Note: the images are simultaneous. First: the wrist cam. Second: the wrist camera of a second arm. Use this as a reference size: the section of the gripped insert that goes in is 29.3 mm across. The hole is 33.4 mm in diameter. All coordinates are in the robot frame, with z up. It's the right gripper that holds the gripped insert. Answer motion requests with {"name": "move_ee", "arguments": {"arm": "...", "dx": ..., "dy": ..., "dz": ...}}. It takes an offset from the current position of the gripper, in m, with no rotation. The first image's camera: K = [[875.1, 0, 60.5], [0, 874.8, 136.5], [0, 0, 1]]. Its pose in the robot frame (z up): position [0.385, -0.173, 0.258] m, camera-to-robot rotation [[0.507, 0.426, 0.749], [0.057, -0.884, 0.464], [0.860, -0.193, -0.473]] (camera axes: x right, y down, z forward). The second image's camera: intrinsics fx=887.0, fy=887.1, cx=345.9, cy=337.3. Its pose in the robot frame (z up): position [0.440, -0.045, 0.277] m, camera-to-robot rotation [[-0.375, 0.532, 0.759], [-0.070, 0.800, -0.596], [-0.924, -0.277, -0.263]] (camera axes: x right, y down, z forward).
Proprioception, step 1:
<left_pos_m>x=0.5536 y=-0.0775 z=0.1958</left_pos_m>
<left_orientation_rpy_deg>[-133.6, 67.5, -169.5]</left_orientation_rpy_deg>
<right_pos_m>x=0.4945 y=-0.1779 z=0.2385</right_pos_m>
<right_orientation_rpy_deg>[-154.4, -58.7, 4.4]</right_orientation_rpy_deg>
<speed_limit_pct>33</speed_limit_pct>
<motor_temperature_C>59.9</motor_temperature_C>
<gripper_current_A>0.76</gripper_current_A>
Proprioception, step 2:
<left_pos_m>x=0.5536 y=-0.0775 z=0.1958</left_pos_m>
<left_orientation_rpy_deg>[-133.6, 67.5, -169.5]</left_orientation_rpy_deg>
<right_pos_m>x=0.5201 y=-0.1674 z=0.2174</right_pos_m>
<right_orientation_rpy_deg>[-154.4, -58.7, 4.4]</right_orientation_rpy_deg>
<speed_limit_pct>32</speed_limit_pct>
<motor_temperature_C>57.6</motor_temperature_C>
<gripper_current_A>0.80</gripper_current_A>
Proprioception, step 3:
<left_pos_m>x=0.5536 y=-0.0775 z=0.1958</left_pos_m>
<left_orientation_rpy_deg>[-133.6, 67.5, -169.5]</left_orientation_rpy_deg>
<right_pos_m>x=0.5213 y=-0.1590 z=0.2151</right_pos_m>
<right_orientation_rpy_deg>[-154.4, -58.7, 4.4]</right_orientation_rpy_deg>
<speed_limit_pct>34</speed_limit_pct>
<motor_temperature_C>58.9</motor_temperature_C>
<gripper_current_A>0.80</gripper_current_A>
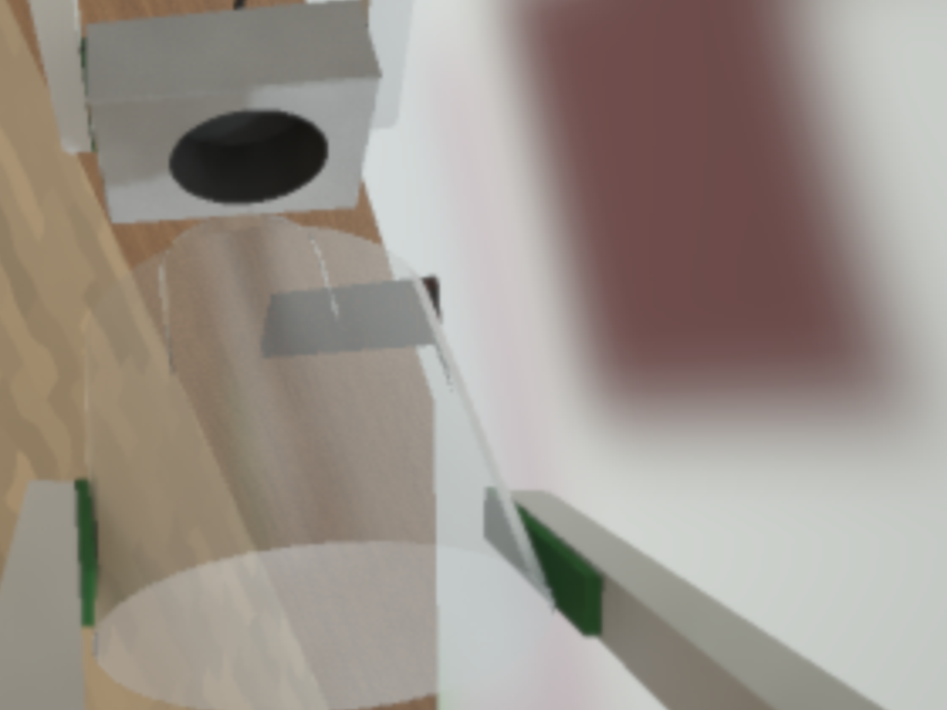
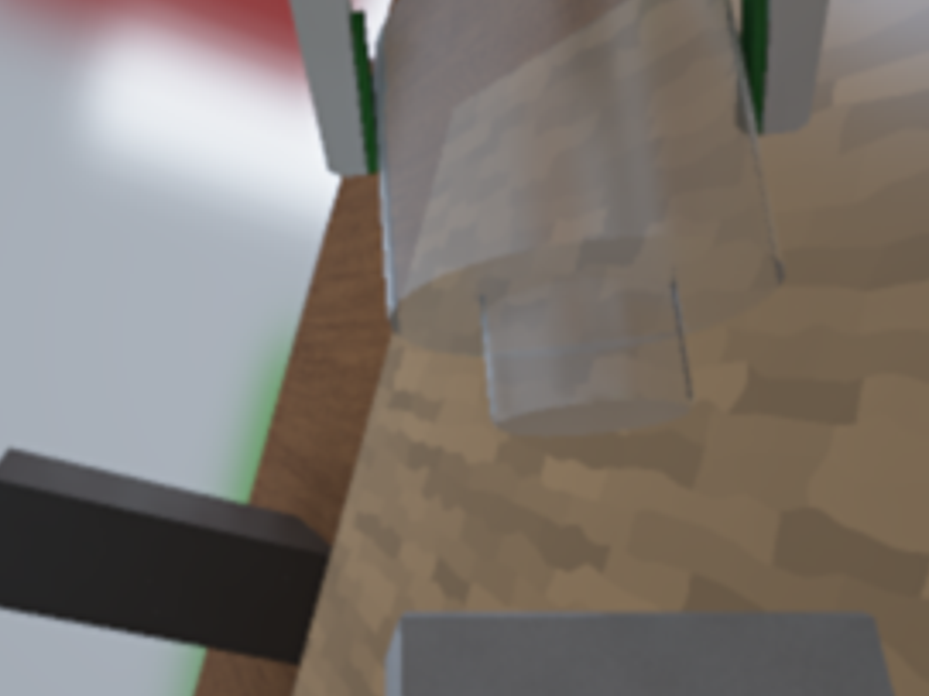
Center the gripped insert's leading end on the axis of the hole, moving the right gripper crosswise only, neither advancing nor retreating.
{"name": "move_ee", "arguments": {"arm": "right", "dx": 0.0096, "dy": -0.0011, "dz": 0.0021}}
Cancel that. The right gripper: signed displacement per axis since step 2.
x=0.0012 y=0.0084 z=-0.0023
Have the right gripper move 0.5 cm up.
{"name": "move_ee", "arguments": {"arm": "right", "dx": 0.0000, "dy": 0.0000, "dz": 0.0050}}
